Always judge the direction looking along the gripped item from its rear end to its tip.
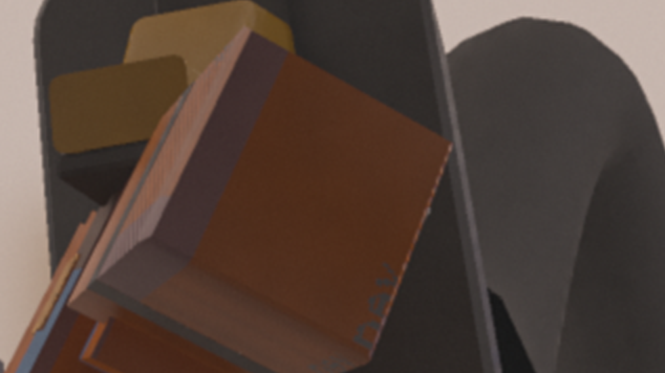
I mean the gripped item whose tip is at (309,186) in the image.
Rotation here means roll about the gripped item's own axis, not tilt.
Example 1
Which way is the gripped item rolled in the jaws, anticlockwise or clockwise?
Anticlockwise

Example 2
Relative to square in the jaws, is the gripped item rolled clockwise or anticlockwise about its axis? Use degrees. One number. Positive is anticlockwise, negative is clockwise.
31.2
